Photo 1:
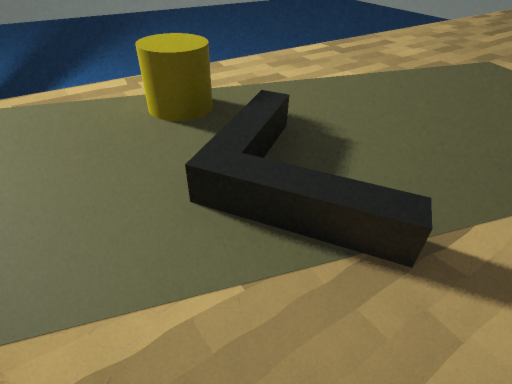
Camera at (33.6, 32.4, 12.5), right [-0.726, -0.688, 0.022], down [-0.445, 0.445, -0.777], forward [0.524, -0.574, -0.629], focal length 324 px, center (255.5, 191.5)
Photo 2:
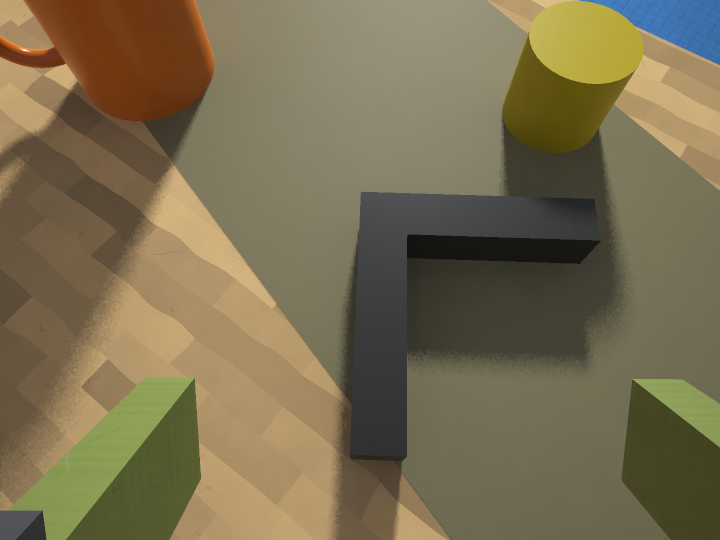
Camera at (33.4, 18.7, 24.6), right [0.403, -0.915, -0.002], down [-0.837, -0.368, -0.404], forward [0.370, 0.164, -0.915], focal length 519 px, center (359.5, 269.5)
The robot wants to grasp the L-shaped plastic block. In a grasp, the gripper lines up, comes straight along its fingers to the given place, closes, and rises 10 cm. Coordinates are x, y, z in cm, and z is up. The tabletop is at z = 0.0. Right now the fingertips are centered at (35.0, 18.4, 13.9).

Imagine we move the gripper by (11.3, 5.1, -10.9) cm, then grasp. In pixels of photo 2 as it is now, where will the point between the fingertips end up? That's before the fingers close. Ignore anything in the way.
(379, 191)

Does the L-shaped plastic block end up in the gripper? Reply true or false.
false
